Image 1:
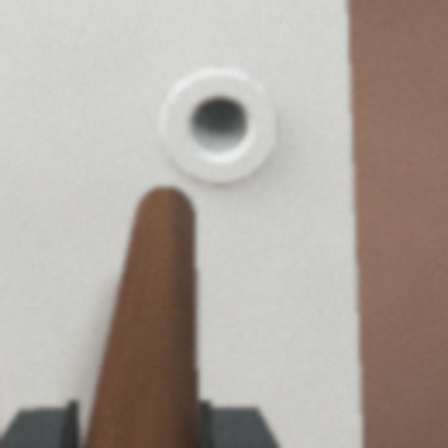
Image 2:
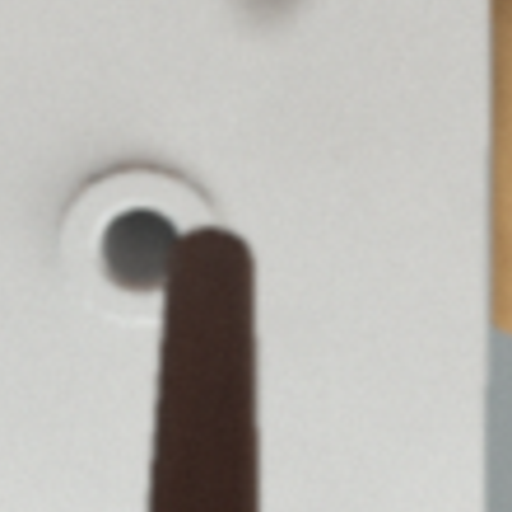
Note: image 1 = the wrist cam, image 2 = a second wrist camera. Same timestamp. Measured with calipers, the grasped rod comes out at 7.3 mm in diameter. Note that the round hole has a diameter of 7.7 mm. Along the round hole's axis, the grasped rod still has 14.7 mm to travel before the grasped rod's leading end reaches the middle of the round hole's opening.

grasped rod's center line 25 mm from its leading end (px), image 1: [158, 285]
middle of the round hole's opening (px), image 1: [219, 128]
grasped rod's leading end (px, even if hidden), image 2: [210, 258]
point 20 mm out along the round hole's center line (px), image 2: [122, 345]
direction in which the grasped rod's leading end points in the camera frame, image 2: [-0.01, -0.51, 0.86]
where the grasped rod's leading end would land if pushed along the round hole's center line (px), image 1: [167, 165]

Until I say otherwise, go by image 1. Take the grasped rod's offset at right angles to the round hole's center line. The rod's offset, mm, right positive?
-6.9 mm

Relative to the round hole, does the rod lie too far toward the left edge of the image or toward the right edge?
It lies too far toward the left edge.
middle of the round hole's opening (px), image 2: [140, 248]
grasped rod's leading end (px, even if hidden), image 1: [165, 215]

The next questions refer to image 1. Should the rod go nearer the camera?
Yes

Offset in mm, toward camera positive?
-5.0 mm
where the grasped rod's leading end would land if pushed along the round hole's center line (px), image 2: [213, 196]
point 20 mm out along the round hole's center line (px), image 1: [225, 193]
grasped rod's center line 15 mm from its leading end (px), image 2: [207, 375]

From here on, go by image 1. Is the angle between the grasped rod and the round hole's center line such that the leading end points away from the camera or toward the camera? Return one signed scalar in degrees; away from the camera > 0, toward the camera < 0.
11

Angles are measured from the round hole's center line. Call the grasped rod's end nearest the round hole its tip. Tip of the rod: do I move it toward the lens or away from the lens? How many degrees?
Toward the lens, 11°

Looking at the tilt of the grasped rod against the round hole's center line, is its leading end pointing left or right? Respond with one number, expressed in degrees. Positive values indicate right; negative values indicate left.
0

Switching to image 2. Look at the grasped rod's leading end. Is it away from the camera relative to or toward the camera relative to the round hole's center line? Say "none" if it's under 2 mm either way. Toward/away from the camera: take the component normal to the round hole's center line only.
toward

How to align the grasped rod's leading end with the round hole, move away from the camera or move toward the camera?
away
